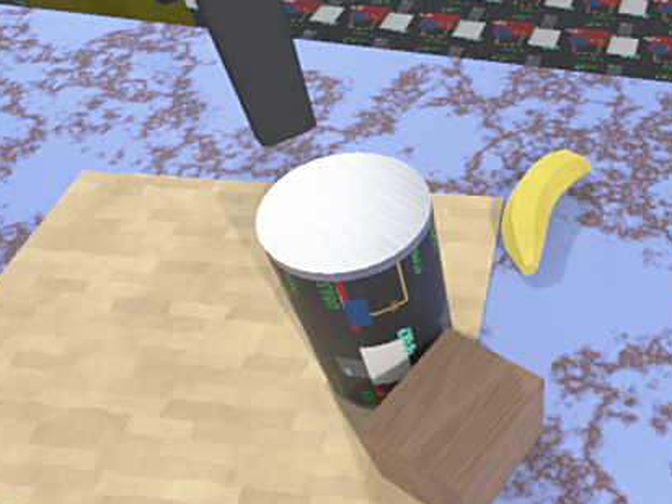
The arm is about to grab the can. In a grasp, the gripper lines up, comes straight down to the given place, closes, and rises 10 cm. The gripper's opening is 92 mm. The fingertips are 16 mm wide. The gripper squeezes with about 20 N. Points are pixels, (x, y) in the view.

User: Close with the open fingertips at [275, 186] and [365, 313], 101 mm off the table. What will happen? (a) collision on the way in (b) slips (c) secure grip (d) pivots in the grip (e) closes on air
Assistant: c
